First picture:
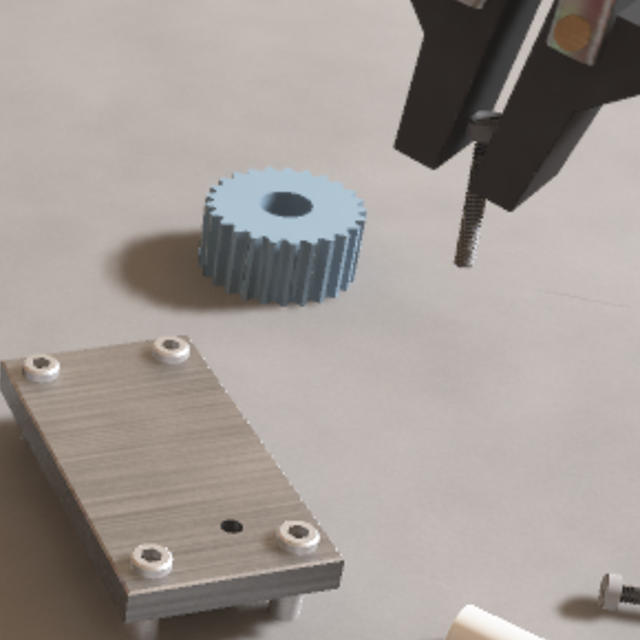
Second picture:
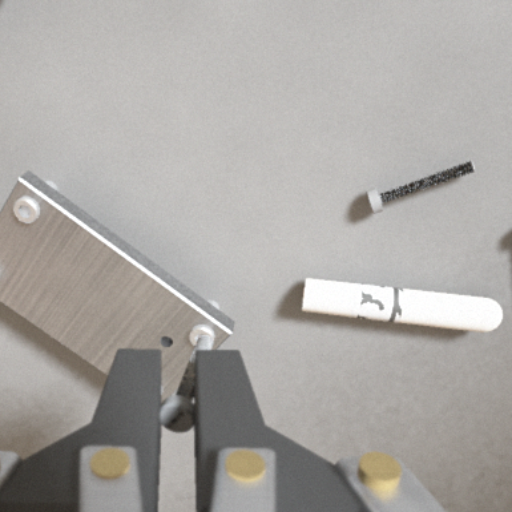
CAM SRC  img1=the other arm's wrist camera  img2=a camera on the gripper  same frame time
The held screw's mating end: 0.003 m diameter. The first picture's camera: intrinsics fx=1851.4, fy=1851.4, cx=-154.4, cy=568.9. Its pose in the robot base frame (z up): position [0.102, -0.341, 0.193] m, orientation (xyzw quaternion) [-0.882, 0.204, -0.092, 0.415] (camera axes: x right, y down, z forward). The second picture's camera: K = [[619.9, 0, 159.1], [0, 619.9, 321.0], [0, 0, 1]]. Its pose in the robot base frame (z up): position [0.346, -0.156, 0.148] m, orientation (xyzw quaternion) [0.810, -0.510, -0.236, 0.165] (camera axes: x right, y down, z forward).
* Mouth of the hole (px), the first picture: (231, 526)
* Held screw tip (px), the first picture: (463, 264)
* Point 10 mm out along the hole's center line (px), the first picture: (240, 474)
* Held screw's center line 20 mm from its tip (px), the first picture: (487, 135)
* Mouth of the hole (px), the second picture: (166, 341)
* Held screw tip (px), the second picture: (205, 341)
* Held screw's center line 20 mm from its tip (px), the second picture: (179, 409)
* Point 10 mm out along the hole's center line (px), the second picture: (158, 363)
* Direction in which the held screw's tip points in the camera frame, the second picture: [0.26, -0.50, 0.83]
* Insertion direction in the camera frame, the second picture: [0.21, -0.51, 0.83]
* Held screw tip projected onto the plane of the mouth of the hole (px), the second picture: (231, 249)
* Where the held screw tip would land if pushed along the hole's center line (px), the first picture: (411, 484)

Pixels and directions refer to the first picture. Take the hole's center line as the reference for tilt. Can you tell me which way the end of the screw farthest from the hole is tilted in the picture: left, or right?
Left

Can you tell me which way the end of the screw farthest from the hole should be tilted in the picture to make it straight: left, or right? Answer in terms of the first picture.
Right

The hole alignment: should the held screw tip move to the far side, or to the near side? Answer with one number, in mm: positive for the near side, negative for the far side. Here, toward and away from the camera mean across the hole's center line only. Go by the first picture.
19

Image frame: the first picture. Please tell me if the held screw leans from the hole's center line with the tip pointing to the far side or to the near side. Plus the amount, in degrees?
Near side, 1.3°

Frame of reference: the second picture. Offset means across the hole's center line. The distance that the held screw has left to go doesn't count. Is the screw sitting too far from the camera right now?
No

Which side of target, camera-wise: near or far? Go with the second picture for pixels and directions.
Near.
